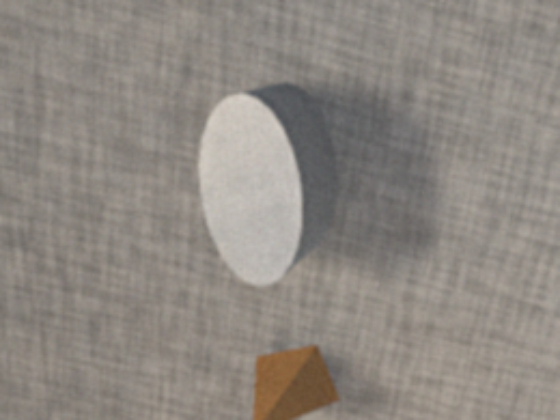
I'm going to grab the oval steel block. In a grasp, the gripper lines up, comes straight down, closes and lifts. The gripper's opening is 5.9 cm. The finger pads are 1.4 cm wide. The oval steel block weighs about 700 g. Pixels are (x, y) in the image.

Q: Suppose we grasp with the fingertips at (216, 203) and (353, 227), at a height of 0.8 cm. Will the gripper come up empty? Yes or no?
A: No
